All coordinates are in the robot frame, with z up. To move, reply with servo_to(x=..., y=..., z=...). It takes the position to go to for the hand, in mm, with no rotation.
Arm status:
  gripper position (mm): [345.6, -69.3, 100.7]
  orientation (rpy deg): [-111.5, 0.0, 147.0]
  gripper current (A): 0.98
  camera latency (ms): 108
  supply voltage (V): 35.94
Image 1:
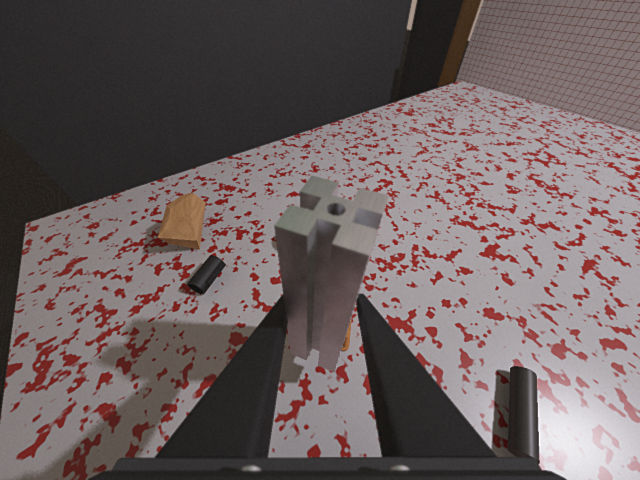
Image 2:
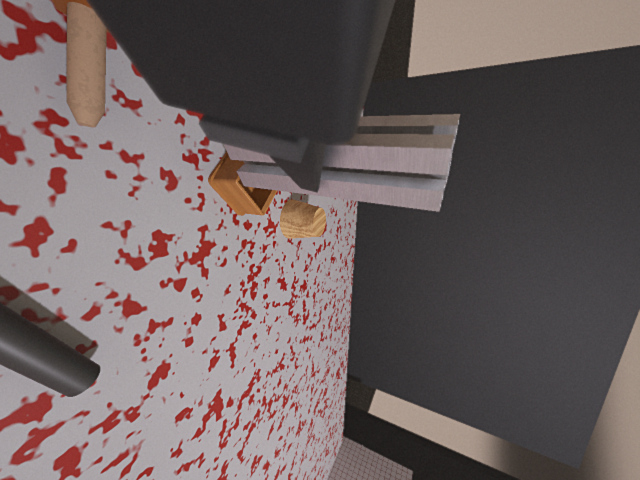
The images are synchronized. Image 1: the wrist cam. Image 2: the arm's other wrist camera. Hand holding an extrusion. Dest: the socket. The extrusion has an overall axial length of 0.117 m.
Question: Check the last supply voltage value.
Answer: 35.94 V
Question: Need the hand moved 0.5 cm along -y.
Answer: servo_to(x=345.6, y=-74.3, z=100.7)
